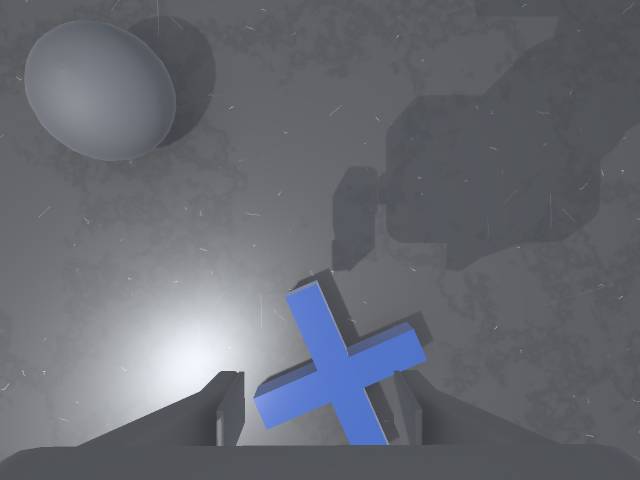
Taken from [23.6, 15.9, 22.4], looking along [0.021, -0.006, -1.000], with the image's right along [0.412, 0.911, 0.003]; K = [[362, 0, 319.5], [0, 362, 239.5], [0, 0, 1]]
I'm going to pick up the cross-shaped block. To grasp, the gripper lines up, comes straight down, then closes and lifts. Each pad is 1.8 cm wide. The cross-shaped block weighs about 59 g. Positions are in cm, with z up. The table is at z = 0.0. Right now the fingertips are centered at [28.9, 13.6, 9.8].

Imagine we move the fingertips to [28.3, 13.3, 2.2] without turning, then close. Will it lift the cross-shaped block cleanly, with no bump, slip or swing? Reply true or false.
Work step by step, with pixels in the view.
Open fingertips: [263, 327] and [356, 326]
Their height above the table: 2.2 cm
Way in: clear.
Between the pads: nothing. They close 0.5 cm short of it.
Answer: false
